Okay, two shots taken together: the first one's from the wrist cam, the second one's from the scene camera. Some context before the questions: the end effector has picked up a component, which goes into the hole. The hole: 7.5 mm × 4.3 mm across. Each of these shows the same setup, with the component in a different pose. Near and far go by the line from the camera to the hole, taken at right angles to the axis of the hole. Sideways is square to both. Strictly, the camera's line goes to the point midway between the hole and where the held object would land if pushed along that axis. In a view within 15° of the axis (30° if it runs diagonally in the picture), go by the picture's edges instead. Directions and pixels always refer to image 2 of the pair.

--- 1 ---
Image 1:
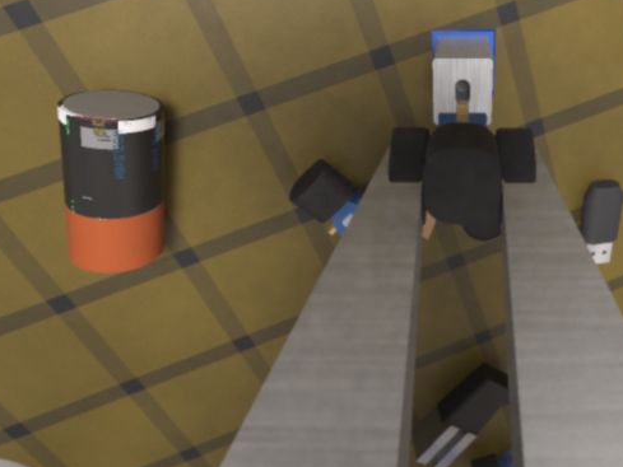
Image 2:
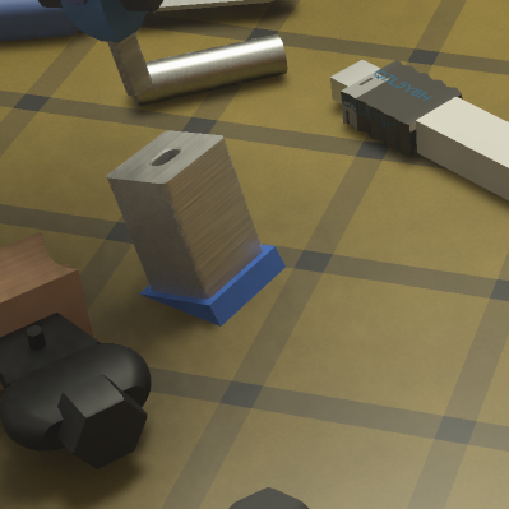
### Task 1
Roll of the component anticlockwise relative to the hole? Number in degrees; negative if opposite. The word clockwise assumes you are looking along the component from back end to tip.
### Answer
0
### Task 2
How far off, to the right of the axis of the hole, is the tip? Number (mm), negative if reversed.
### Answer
0.0
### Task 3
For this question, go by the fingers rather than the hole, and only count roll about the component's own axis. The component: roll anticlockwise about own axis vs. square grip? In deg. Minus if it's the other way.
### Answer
0
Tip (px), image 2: [140, 89]
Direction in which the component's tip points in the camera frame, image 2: [0.20, 0.82, 0.54]

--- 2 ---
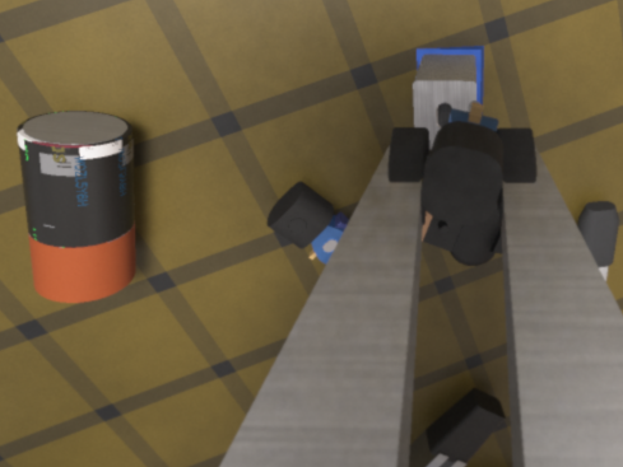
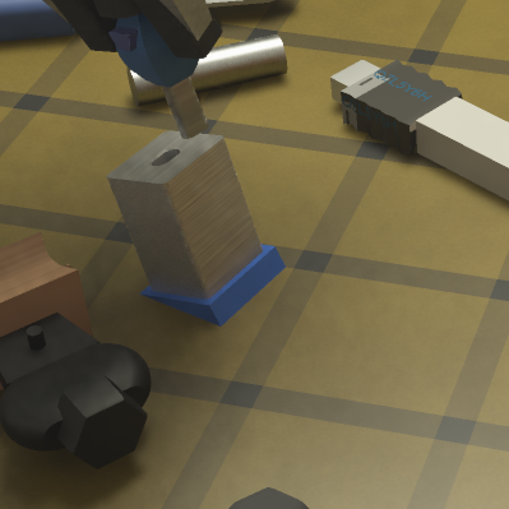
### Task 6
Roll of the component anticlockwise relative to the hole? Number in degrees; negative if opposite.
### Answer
-12
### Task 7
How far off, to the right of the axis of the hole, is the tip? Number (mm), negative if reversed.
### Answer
7.6
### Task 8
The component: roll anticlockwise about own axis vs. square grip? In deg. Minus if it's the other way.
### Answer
-12
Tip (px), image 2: [195, 132]
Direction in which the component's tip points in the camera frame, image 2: [0.25, 0.82, 0.51]

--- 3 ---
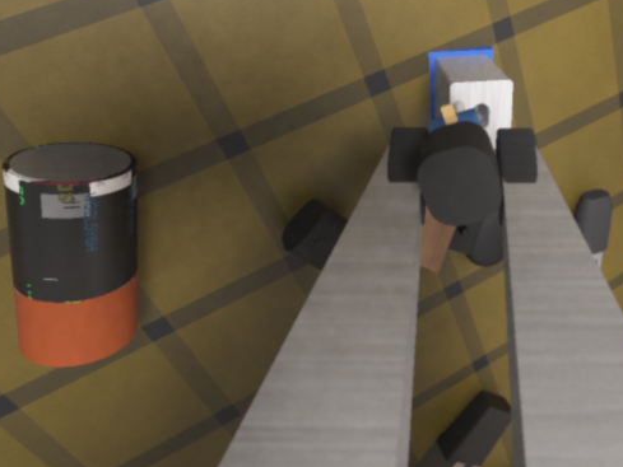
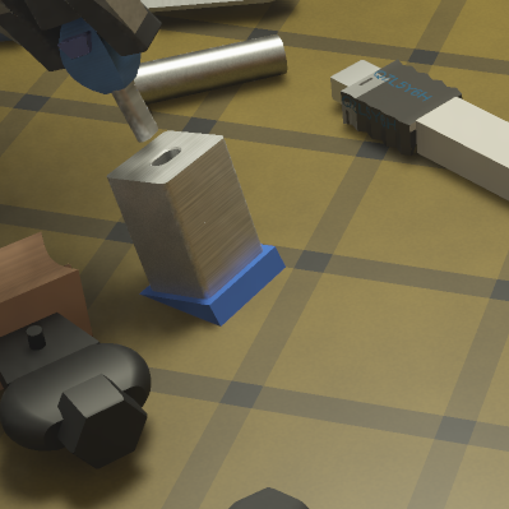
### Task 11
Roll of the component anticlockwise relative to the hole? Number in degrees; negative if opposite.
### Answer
18
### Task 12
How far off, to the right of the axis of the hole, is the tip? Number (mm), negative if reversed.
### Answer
-1.8
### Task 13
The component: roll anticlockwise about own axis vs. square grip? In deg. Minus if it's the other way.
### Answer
18
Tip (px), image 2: [148, 135]
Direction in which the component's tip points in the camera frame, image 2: [0.37, 0.82, 0.44]

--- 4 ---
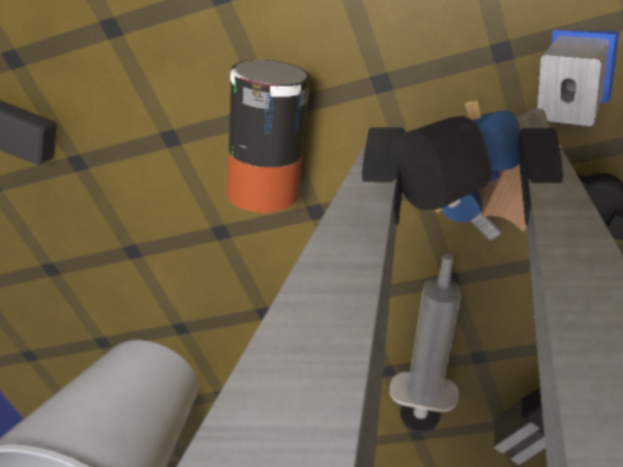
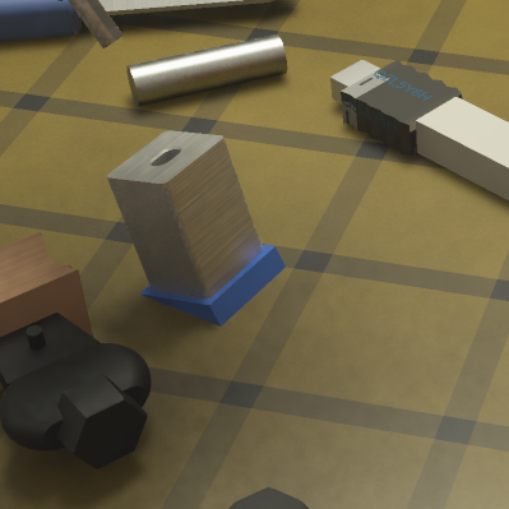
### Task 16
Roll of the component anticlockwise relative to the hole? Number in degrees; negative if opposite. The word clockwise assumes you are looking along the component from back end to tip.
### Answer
22
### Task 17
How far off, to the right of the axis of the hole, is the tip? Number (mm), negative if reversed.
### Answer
-1.8
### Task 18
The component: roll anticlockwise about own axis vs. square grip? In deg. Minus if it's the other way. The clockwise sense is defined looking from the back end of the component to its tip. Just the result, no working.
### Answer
22
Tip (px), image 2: [113, 42]
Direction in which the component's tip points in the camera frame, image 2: [0.54, 0.80, 0.27]
